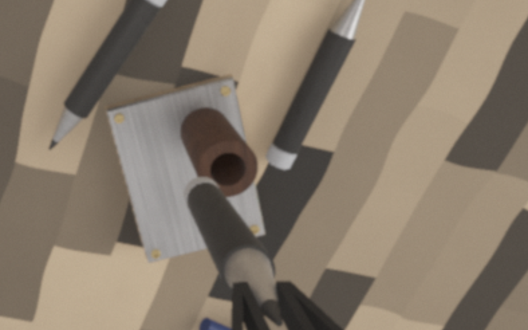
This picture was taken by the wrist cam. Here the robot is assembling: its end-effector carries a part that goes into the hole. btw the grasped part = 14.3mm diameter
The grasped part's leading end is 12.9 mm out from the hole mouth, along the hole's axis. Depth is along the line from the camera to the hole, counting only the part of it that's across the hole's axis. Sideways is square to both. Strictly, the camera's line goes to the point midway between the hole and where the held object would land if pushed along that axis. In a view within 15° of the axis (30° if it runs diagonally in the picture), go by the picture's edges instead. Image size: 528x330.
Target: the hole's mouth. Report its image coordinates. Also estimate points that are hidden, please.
(227, 169)

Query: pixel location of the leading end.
(201, 193)

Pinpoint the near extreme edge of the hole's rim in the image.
(220, 154)

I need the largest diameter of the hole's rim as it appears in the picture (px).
36

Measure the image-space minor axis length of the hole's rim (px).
33

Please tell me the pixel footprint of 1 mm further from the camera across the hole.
2.2

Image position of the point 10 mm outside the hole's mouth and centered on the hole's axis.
(233, 178)

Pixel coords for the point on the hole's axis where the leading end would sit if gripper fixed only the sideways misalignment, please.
(235, 181)

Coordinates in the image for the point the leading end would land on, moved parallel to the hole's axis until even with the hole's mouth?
(195, 180)

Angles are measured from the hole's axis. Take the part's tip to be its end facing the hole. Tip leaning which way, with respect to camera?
Away from the camera.

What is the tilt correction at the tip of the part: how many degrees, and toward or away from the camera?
9° toward the camera
